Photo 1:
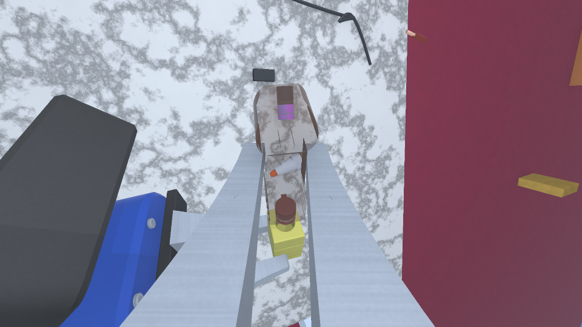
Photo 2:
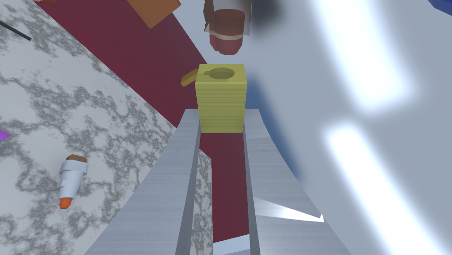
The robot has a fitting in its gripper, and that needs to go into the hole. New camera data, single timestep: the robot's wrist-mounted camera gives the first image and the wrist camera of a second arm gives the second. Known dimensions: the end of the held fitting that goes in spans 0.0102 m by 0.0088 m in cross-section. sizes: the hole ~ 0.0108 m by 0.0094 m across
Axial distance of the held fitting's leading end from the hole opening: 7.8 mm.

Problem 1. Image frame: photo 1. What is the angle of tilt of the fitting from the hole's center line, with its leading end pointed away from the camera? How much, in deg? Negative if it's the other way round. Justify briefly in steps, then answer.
Leading end at x=285, y=218
50 mm back along its center line: x=284, y=133
If it were straight, that would be at x=290, y=128
The difference has a component of 5.1 px toward the camera
At about 2.15 px/mm, that's 5.1 / 2.15 = 2.4 mm
Its back end leans asin(2.4 / 50) = 3° that way, so its leading end points away from the camera
Answer: 3
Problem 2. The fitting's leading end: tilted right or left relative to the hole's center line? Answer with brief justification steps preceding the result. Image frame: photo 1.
Leading end at x=285, y=218
50 mm back along its center line: x=284, y=133
If it were straight, that would be at x=290, y=128
The difference has a component of 5.8 px left
At about 3.47 px/mm, that's 5.8 / 3.47 = 1.7 mm
Its back end leans asin(1.7 / 50) = 2° that way, so its leading end points right
Answer: Right
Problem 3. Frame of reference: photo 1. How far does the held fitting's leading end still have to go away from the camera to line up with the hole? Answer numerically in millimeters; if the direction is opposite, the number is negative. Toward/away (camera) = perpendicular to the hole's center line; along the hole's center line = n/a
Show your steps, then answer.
Photo 1: leading end at x=285, y=218, hole at x=285, y=222
Photo 2: leading end at x=228, y=51, hole at x=221, y=72
Let g be the gap along the axis, d the offset away from photo 1's camera, and s the offset to the right in photo 1
s ≈ 0.2 mm
In photo 1 it looks 1.7 mm out along the axis: 0.5 g + 0.87 d = 1.7
In photo 2 it looks 6.7 mm out along the axis: 0.89 g + 0.14 d + 0.43 s = 6.7
Solving: g = 7.8 mm, d = -2.5 mm
Answer: 2.5
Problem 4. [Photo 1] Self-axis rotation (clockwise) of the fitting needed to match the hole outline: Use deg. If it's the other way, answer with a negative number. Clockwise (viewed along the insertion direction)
-6
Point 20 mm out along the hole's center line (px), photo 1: x=286, y=197
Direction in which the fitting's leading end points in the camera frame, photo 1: [-0.01, 0.66, 0.75]
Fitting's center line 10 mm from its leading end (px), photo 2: x=229, y=16
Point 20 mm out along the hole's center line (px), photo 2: x=220, y=6
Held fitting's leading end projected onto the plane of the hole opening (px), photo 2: x=227, y=73
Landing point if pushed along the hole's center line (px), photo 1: x=285, y=227
